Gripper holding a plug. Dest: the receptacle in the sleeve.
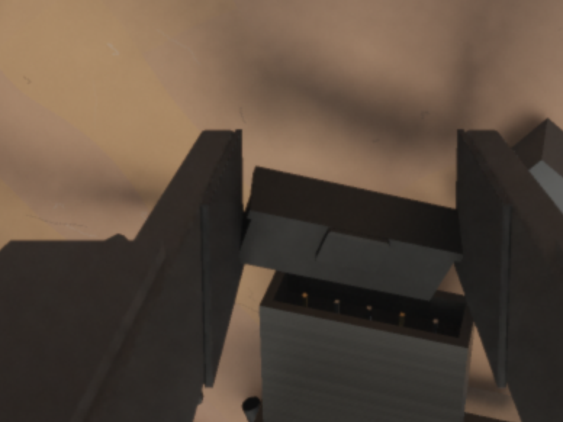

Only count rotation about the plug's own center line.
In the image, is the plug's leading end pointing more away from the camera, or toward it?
away
